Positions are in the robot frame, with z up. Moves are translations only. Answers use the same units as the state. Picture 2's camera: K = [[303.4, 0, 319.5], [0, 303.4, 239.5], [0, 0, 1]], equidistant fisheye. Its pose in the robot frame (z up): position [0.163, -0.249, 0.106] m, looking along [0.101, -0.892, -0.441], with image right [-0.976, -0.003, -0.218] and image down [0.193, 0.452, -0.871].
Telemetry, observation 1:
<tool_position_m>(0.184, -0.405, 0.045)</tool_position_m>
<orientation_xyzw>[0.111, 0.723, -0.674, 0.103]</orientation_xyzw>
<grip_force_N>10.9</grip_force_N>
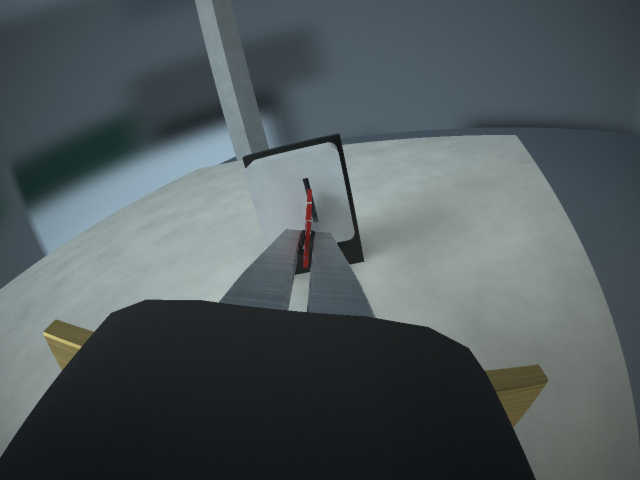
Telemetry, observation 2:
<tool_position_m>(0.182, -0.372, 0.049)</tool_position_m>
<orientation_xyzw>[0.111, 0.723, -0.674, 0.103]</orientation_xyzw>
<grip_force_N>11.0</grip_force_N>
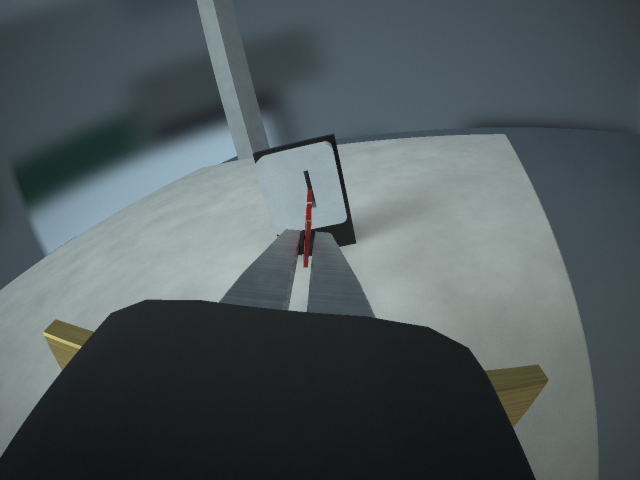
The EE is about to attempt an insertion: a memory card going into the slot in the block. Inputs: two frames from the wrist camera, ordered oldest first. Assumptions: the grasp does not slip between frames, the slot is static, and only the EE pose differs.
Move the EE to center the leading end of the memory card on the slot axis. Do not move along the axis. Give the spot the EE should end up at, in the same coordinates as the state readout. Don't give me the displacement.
(0.182, -0.372, 0.049)
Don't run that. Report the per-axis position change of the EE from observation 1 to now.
(-0.002, 0.033, 0.004)
